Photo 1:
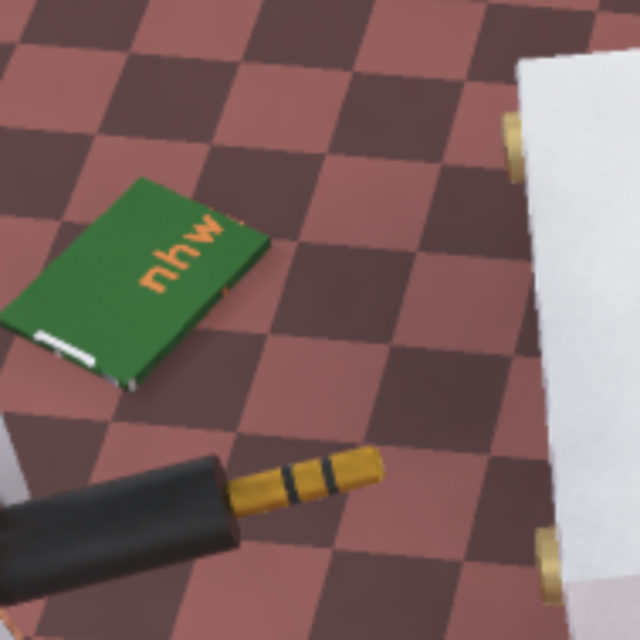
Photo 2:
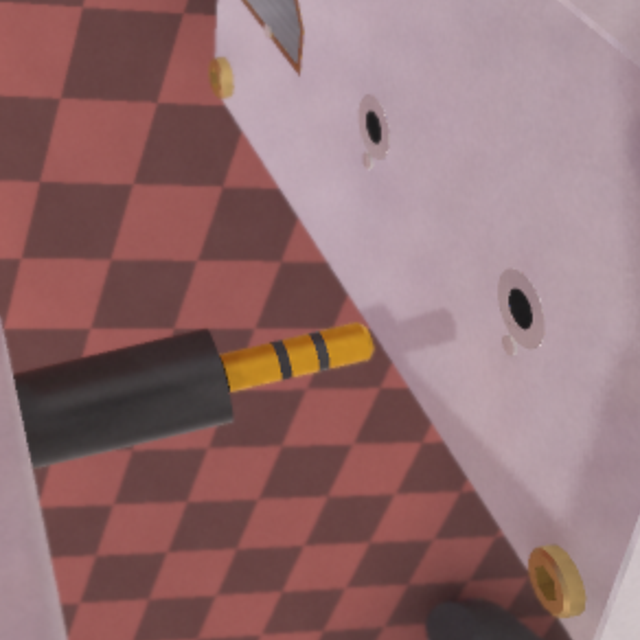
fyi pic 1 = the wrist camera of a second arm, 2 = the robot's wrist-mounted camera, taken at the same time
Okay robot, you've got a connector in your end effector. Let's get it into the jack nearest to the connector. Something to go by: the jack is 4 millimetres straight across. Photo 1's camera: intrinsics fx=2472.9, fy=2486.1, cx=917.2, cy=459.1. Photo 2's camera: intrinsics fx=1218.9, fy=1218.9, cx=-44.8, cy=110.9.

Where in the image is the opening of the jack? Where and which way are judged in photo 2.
(520, 308)

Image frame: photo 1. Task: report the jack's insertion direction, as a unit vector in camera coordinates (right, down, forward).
[0.99, -0.11, 0.11]

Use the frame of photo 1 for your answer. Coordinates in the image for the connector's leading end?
(382, 462)

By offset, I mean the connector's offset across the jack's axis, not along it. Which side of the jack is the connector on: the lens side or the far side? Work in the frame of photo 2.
the lens side

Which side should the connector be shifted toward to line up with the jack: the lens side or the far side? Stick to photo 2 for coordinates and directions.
the far side

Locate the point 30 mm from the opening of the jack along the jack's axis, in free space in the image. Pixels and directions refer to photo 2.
(213, 368)

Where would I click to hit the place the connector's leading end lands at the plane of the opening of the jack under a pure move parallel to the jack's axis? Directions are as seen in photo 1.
(557, 443)

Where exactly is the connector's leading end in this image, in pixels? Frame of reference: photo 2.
(368, 339)

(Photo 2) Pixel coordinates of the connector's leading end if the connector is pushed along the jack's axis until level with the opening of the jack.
(530, 307)

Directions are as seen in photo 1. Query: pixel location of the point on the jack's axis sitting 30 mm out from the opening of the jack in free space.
(224, 498)

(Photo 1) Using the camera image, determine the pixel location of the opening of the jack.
(559, 461)

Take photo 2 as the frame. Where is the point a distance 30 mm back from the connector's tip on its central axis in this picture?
(48, 414)

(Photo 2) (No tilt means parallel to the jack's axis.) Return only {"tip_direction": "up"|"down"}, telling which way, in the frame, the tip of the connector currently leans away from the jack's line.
{"tip_direction": "up"}

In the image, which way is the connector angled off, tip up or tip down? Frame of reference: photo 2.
Tip up

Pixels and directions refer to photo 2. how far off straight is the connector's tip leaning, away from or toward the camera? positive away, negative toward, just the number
-8°

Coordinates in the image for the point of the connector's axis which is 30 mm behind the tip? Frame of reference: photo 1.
(47, 546)

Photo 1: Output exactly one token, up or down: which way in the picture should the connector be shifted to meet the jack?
down

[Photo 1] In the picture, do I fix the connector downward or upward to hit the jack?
Fix it downward in the picture.
